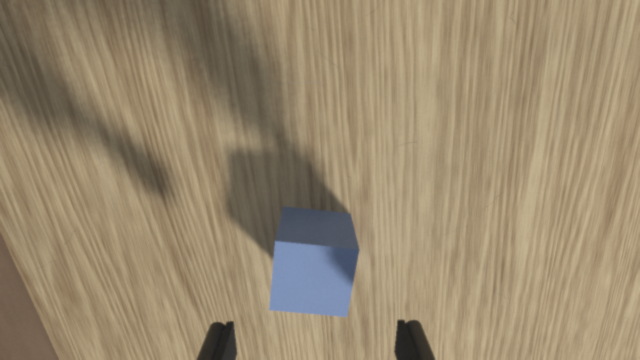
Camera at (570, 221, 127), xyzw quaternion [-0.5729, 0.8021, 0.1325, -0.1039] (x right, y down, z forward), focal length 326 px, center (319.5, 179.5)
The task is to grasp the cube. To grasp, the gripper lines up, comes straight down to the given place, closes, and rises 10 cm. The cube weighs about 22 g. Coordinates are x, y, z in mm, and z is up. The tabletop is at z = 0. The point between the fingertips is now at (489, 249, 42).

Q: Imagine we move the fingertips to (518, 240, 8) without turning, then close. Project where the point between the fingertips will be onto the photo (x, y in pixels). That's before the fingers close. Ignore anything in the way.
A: (312, 209)

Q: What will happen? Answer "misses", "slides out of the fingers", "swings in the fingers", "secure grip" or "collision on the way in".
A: secure grip

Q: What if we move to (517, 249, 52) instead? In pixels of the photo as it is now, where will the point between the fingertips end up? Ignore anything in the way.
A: (283, 288)

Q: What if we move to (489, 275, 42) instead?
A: (244, 356)

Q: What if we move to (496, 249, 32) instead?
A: (309, 299)
